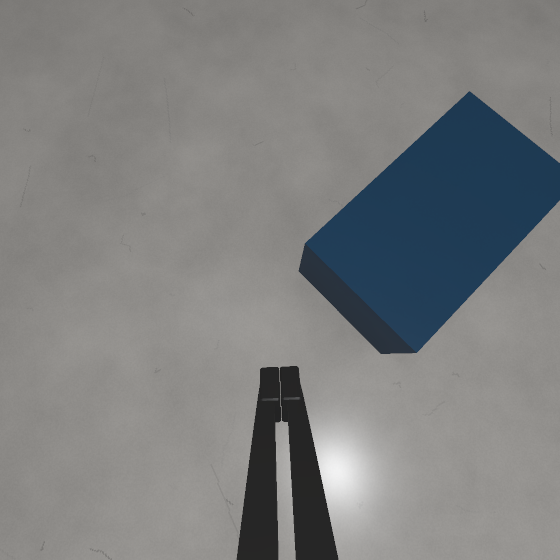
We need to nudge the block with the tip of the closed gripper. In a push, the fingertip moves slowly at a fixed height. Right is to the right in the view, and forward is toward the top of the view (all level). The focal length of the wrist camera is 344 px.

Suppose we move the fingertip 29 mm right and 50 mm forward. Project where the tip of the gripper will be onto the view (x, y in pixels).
(350, 251)

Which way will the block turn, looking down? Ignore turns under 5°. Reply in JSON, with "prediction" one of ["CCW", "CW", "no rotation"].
{"prediction": "CW"}

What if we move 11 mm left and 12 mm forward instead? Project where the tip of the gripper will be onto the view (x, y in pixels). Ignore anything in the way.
(251, 345)

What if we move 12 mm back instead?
(279, 411)

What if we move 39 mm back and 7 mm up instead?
(279, 500)

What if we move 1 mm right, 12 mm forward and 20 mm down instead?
(281, 346)

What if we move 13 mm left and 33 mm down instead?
(253, 373)

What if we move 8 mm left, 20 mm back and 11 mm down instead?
(258, 429)
